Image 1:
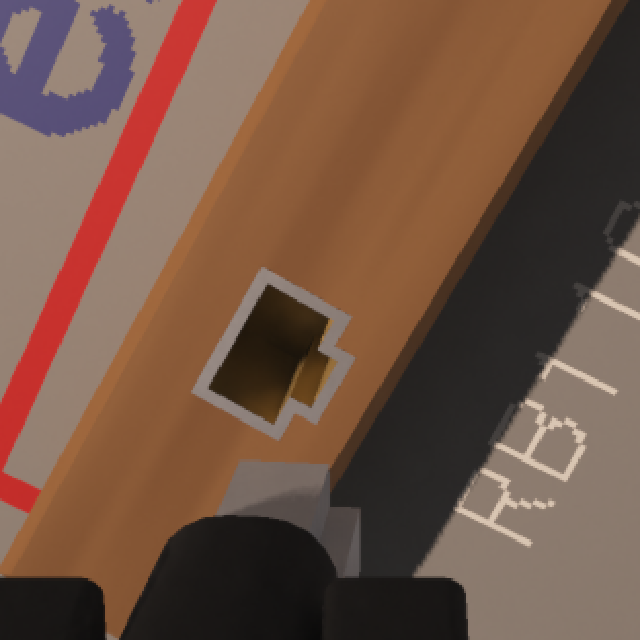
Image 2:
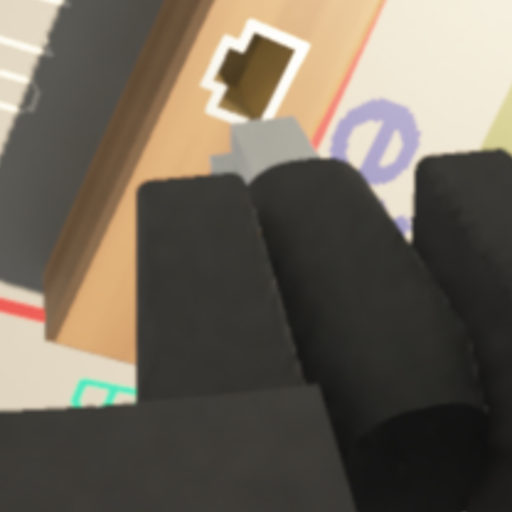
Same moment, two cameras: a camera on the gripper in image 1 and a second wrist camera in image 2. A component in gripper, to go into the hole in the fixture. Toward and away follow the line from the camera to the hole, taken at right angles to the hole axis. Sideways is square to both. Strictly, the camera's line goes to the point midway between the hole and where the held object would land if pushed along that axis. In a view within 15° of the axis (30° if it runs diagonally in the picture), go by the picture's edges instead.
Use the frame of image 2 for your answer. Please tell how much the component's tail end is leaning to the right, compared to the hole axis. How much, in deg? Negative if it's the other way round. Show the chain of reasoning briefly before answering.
Tip at (262,169)
30 mm back along its center line: (353,359)
If it were straight, that would be at (360,347)
The difference has a component of 5.1 px to the left
At about 12.87 px/mm, that's 5.1 / 12.87 = 0.4 mm
Its tail end leans asin(0.4 / 30) = 1° that way, so its tip points to the right
Final answer: -1
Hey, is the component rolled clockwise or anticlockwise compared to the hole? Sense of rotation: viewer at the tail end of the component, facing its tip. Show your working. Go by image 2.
Across its tip, its midline runs from (220,174) to (303,164)
Matched to the hole, that would run from (225,155) to (298,182)
So it's rolled about 29° anticlockwise
Final answer: anticlockwise
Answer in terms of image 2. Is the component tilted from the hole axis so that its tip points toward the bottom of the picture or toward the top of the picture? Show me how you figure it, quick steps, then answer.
Tip at (262,169)
30 mm back along its center line: (353,359)
If it were straight, that would be at (360,347)
The difference has a component of 11.3 px toward the bottom of the picture
At about 10.84 px/mm, that's 11.3 / 10.84 = 1.0 mm
Its tail end leans asin(1.0 / 30) = 2° that way, so its tip points toward the top of the picture
Final answer: up
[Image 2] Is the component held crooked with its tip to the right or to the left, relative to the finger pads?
left
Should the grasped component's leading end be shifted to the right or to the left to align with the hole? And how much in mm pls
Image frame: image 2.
6.7 mm right
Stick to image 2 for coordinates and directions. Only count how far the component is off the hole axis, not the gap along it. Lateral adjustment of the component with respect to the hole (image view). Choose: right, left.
Right
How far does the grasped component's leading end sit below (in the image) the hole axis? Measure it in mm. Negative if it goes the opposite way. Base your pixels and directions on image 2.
-0.8
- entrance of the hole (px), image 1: (270,354)
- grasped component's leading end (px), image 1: (285,534)
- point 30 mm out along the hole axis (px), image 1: (196,514)
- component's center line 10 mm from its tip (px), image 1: (262,604)
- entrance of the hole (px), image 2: (256,78)
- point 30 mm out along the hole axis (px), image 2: (324,173)
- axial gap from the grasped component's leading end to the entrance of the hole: 29.8 mm
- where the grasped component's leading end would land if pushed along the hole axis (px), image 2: (209,74)
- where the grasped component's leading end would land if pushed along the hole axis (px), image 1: (341,371)
